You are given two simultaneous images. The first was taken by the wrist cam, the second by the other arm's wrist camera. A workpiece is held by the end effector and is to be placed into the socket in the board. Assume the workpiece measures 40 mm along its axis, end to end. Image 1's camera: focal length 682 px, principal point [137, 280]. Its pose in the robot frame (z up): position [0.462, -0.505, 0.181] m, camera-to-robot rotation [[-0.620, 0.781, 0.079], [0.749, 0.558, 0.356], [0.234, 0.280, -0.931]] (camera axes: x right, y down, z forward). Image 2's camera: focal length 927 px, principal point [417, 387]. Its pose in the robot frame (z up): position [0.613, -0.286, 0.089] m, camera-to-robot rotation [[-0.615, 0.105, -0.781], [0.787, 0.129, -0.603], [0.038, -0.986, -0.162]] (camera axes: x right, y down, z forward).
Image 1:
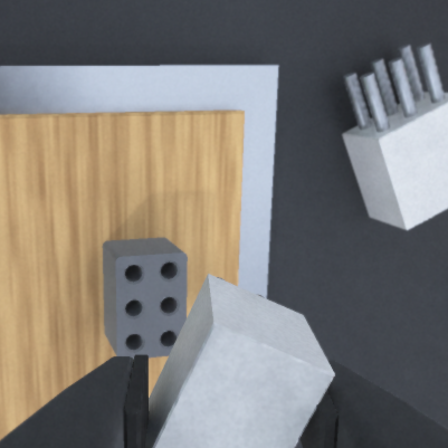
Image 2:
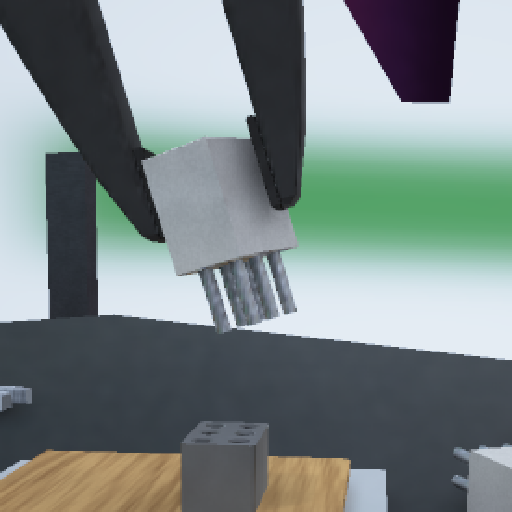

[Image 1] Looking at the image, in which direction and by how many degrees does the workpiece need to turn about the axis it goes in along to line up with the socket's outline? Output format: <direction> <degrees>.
counterclockwise 24
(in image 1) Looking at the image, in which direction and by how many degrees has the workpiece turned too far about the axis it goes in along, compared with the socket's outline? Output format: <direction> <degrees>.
clockwise 24
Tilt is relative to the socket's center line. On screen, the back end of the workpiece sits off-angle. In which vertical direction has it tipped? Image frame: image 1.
Up
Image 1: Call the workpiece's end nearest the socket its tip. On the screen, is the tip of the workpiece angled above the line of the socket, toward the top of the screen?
No
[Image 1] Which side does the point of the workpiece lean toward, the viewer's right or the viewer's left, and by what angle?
The viewer's right, 18°
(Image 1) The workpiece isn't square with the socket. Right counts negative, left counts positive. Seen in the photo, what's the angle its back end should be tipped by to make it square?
-18°
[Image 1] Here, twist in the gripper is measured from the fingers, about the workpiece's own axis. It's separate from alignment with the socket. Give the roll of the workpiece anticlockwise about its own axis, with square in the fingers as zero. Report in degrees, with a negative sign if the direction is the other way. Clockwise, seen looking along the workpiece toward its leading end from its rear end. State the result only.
-24
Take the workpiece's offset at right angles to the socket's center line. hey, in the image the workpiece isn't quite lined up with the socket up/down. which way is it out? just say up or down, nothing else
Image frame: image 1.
up
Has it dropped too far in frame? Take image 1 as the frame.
No
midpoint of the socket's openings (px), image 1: [152, 307]
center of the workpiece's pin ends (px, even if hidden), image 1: [219, 331]
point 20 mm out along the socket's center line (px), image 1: [178, 340]
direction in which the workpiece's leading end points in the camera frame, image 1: [0.07, -0.26, 0.96]
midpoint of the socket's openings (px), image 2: [227, 432]
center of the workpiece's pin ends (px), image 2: [258, 322]
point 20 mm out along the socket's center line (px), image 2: [227, 345]
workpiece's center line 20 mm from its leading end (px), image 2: [232, 235]
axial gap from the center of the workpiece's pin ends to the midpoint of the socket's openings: 25.1 mm
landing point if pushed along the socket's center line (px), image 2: [257, 430]
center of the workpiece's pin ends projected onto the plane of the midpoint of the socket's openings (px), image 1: [180, 291]
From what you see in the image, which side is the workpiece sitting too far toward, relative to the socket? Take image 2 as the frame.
The right
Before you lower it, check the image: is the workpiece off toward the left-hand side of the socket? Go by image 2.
No
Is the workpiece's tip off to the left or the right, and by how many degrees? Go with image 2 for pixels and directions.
The right, 17°
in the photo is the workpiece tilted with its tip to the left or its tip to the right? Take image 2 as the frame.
right
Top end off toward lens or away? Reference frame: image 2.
away
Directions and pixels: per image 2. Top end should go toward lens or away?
toward
